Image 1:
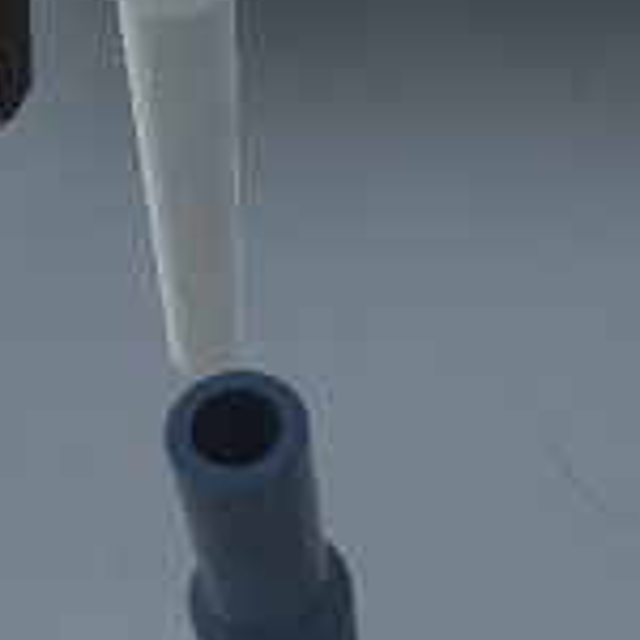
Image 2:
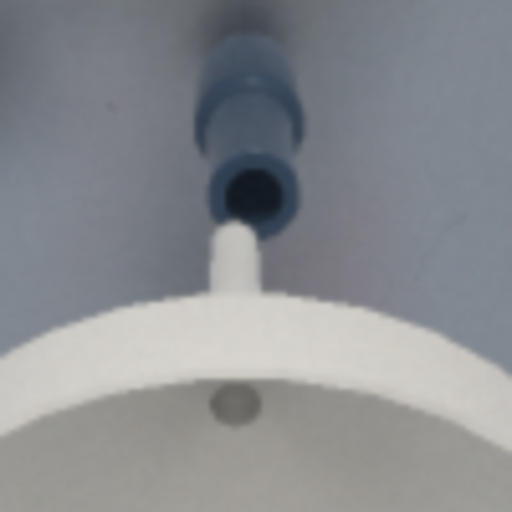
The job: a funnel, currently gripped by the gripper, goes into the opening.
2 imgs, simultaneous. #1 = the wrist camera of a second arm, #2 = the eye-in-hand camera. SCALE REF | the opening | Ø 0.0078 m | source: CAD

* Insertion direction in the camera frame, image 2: [0.01, -0.55, 0.84]
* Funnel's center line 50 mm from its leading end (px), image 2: (236, 470)
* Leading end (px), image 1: (207, 346)
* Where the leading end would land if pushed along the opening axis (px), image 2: (233, 200)
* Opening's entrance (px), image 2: (253, 197)
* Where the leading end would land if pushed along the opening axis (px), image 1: (230, 455)
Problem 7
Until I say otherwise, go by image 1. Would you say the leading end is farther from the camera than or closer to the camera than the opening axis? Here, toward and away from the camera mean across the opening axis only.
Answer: Closer
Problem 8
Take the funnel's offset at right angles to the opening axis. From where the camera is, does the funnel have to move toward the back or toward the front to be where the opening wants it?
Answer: back
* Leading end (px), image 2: (234, 243)
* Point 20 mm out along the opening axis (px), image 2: (257, 254)
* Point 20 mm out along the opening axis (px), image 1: (207, 281)
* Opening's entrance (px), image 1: (235, 427)
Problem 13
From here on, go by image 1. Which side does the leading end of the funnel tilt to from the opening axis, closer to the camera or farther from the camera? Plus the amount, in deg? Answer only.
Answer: Farther, 2.2°
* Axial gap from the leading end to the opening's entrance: 1.56 cm
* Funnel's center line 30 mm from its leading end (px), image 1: (182, 70)
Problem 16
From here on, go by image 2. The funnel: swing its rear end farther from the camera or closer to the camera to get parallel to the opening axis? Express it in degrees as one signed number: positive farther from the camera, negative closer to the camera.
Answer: -3.9
